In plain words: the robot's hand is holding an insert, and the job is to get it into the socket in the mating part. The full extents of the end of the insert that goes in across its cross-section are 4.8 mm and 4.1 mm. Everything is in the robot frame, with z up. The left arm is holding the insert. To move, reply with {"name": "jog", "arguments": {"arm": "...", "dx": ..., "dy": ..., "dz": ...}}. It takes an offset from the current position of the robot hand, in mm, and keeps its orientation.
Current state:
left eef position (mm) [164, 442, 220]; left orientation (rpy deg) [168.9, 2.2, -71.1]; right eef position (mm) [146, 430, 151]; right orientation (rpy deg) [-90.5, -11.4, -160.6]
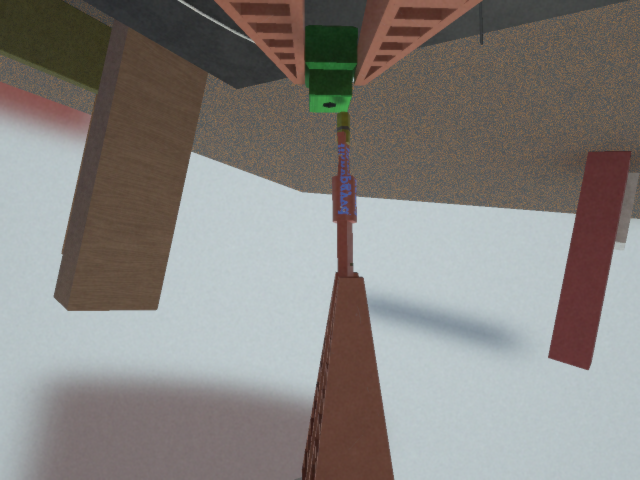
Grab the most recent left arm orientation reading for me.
[168.9, 2.2, -71.1]
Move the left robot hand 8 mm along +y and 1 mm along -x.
{"name": "jog", "arguments": {"arm": "left", "dx": -1, "dy": 8, "dz": 0}}
